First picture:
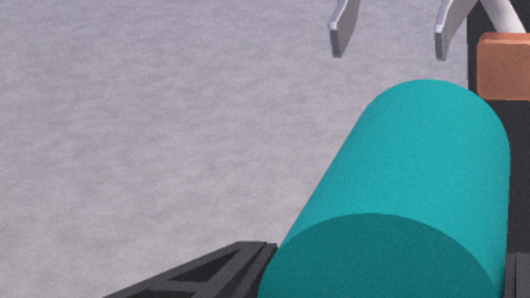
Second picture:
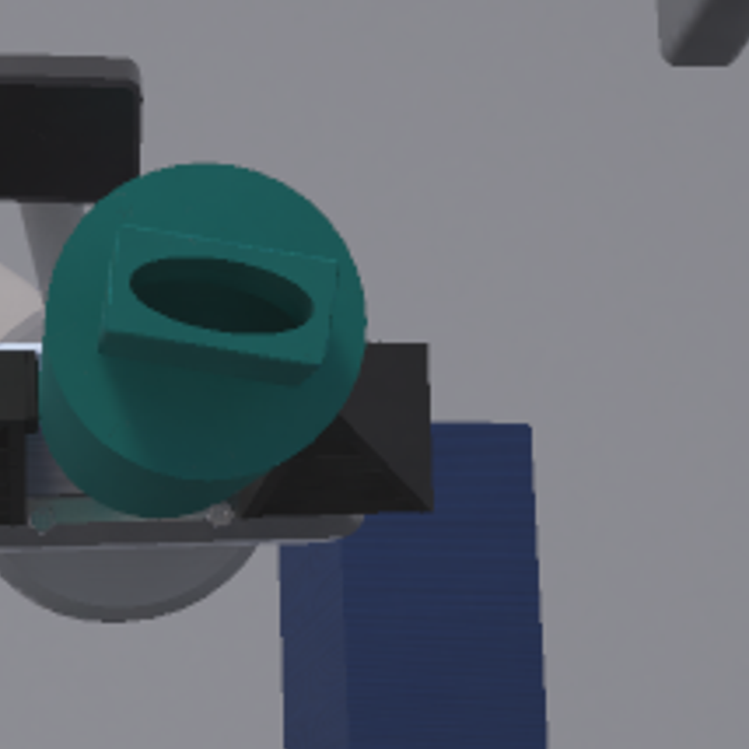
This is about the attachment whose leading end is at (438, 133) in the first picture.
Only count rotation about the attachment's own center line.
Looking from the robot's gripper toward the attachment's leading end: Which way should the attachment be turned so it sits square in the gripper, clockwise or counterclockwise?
Clockwise

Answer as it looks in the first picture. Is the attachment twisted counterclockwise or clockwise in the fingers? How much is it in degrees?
11.2° counterclockwise
